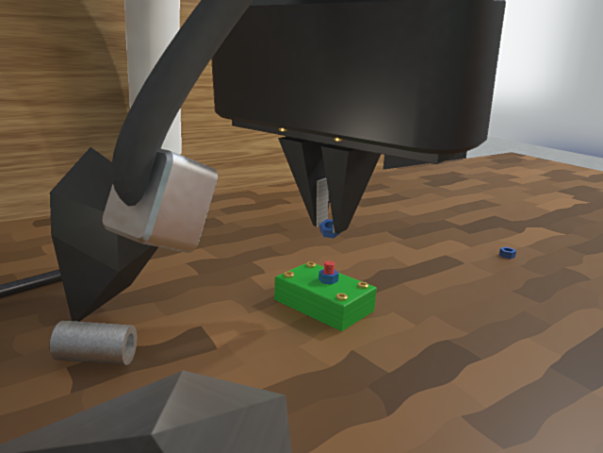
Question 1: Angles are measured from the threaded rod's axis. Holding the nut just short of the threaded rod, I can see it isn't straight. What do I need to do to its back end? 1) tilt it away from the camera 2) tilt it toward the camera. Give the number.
1
